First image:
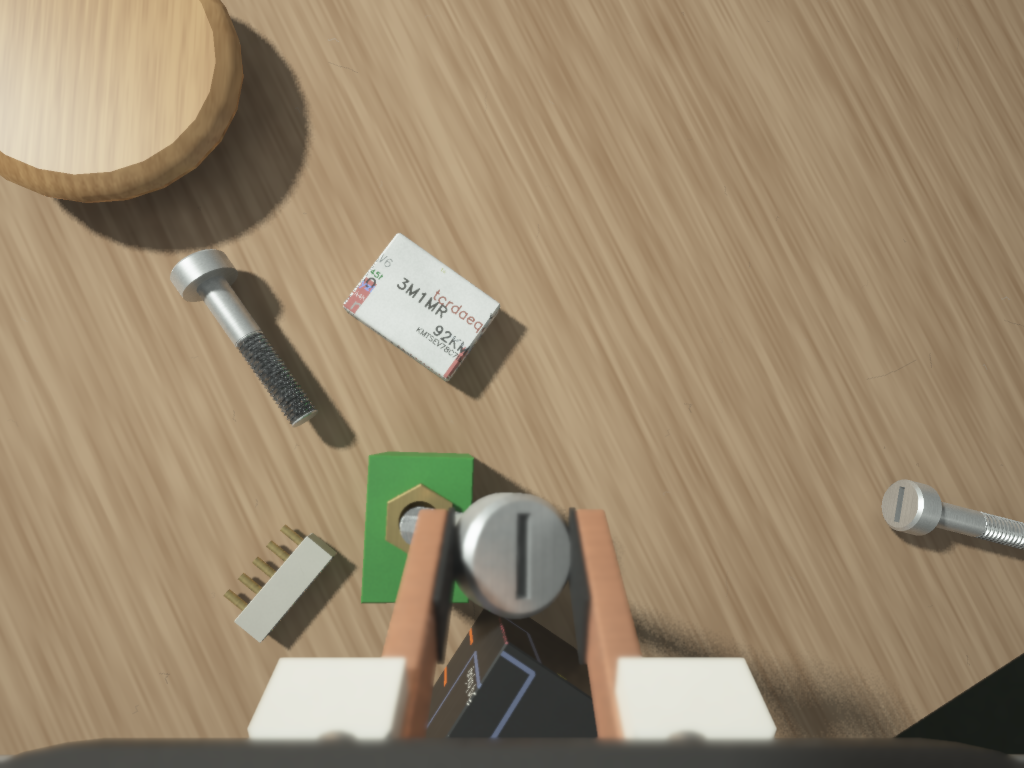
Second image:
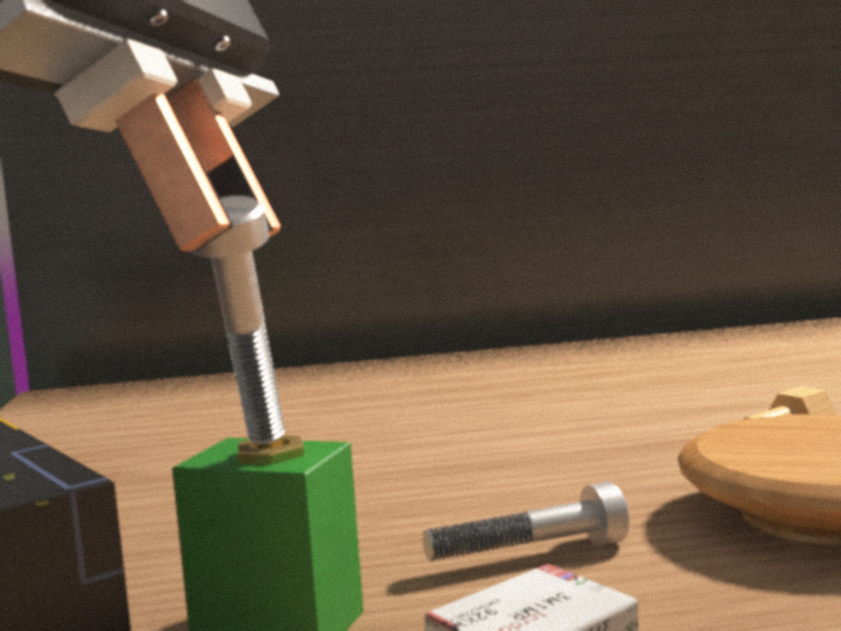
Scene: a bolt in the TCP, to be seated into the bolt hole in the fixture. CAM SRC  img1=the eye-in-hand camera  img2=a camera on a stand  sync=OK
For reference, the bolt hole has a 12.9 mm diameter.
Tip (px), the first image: [418, 526]
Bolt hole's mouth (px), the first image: [419, 521]
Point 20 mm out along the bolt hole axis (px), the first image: [415, 532]
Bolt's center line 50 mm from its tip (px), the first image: [475, 542]
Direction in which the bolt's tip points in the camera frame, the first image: [-0.41, 0.15, 0.90]
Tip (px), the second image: [266, 434]
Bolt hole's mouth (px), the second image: [270, 443]
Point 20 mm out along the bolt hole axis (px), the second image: [264, 381]
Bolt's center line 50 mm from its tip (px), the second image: [238, 291]
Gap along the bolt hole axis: 3 mm
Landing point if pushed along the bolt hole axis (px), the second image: [267, 443]
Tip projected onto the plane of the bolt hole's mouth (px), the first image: [418, 525]
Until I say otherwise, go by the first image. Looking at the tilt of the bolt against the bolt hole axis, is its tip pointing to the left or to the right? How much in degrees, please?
Left, 18 degrees
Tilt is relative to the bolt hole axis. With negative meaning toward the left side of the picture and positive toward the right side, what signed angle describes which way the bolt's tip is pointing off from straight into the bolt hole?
-18°
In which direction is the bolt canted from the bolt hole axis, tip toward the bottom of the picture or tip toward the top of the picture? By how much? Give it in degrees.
Down, 4 degrees
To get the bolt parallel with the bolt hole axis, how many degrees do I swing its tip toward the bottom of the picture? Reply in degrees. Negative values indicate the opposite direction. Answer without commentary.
-4
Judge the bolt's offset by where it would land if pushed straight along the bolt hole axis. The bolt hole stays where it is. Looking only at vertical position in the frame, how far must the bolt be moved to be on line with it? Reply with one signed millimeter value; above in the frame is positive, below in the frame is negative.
+1 mm
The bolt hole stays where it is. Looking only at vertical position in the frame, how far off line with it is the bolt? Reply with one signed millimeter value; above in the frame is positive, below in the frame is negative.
-1 mm
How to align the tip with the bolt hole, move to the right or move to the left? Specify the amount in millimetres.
0 mm
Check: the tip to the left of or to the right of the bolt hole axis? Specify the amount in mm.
0 mm
